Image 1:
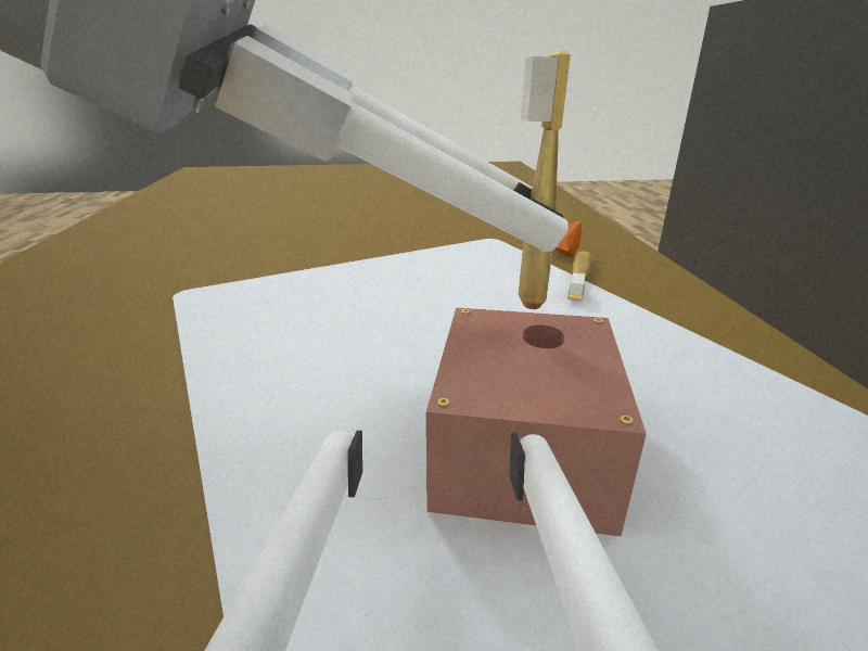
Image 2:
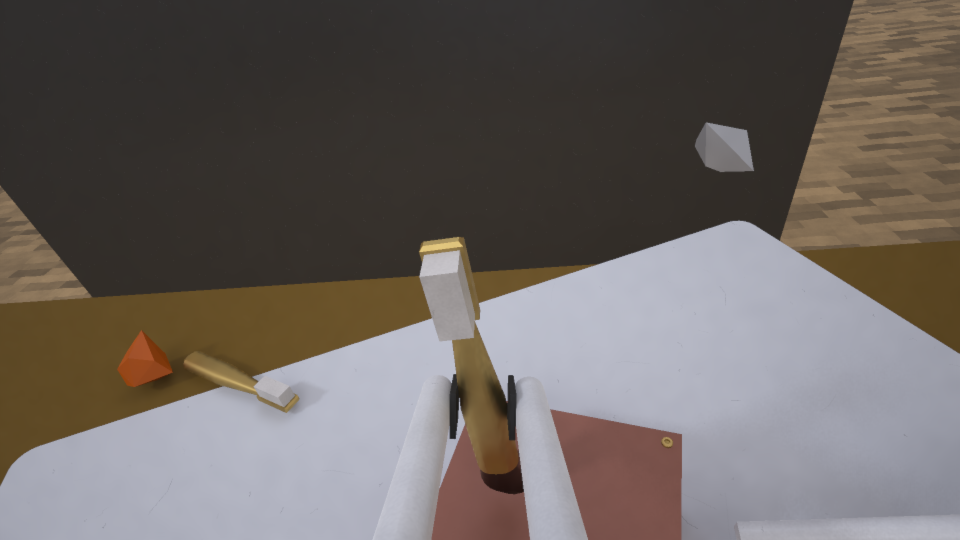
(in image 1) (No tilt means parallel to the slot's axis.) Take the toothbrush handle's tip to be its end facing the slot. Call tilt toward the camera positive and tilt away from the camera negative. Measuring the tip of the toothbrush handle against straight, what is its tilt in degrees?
+3°

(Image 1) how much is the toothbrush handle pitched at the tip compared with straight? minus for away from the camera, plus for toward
+3°

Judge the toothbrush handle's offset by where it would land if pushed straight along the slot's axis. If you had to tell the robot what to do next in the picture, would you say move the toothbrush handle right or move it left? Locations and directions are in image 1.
I'd say move it right.

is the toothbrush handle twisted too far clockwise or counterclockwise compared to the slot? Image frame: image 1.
counterclockwise

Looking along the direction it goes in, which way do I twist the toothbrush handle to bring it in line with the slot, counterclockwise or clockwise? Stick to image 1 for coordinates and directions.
Twist it 17° clockwise.
